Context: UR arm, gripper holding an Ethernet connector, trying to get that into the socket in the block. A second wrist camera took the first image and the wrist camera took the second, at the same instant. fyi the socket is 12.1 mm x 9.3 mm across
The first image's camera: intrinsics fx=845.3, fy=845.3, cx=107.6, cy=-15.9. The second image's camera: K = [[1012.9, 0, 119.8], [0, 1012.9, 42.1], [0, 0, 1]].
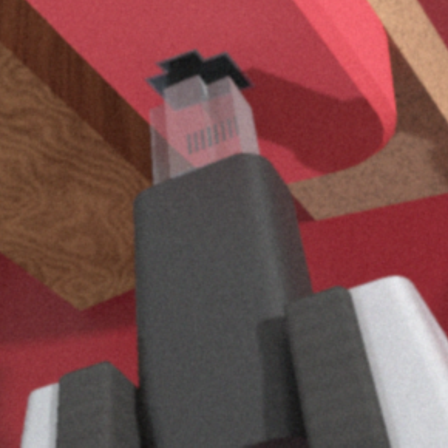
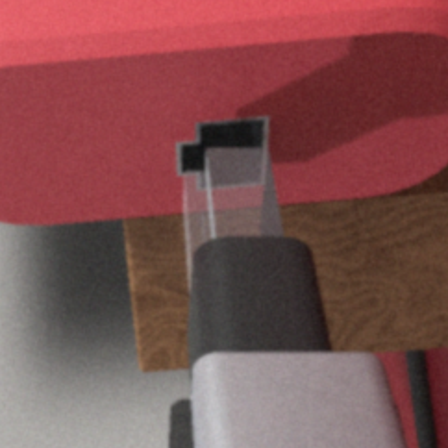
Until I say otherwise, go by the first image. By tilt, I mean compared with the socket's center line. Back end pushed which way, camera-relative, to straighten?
Away from the camera.
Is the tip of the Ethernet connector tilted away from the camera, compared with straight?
Yes
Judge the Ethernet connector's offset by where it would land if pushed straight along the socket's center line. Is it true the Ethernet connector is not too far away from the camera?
Yes
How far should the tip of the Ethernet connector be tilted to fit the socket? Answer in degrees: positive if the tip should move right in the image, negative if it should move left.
+8°
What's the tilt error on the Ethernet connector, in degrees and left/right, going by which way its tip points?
8° left
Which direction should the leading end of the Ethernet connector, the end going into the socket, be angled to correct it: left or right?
right
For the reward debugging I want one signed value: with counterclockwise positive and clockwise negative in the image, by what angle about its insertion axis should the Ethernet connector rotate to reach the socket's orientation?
4°
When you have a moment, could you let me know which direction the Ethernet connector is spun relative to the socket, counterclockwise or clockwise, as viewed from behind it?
Clockwise
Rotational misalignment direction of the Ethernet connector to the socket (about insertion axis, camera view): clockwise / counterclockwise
clockwise
